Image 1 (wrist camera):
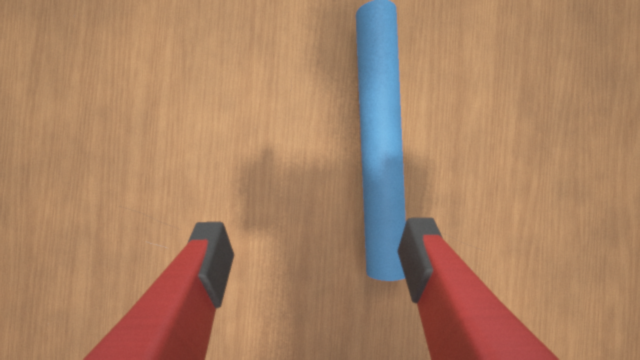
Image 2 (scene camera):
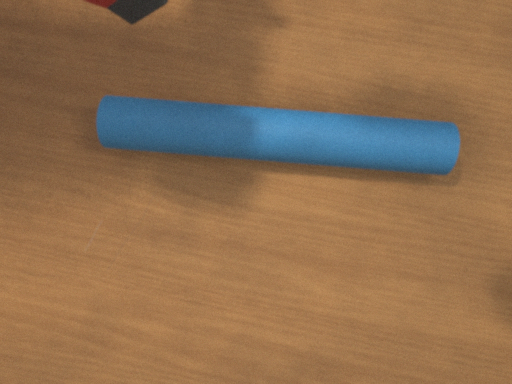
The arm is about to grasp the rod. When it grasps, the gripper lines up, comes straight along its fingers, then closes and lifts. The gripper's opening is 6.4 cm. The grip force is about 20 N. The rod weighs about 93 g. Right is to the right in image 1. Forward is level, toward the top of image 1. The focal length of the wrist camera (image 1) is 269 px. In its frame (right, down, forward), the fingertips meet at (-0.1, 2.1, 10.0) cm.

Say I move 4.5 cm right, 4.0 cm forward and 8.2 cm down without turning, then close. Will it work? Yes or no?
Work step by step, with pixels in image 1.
Open fingertips: (335, 154) and (428, 152)
Their height above the table: 1.2 cm
Way in: clear.
The fingers overlap it by 2.7 cm from their tips.
Width at the pads: 2.6 cm
Once gripped, the pads press on it head-on.
Weight: about 93 g
Center of mass: (381, 142)
The pads can hold that.
Answer: Yes

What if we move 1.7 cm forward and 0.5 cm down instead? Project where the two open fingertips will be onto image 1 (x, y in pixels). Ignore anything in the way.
(234, 194) and (396, 191)

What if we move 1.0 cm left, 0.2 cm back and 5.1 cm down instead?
(240, 223) and (354, 221)

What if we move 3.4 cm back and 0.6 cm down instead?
(234, 322) and (396, 318)

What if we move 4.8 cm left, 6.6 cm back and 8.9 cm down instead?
(201, 306) and (293, 304)

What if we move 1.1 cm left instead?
(199, 239) and (371, 235)

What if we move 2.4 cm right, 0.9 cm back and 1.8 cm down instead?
(298, 251) and (442, 248)

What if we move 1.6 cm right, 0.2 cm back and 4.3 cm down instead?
(285, 225) and (405, 222)
